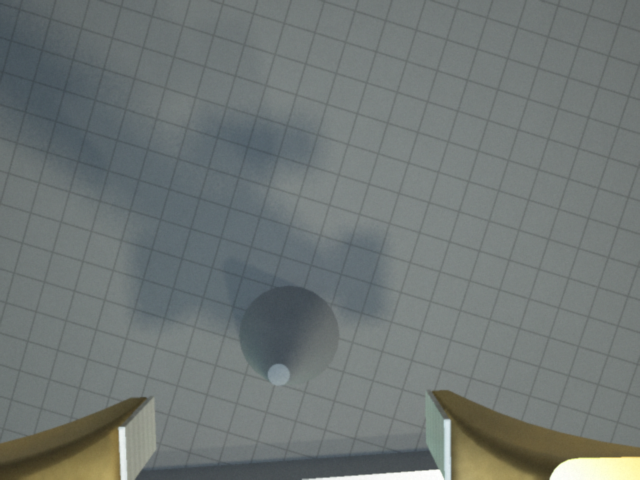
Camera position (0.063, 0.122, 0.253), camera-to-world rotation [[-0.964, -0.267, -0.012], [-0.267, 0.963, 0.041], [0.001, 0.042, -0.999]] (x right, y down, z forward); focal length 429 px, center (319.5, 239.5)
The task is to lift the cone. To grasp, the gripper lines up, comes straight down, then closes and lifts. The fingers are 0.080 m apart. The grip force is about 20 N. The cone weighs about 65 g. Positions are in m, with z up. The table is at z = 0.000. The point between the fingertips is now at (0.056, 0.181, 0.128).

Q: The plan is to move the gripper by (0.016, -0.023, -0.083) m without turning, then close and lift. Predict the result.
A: The fingers miss it, and close on air.

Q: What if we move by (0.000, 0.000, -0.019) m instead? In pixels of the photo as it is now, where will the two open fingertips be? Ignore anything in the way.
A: (177, 396) and (411, 390)
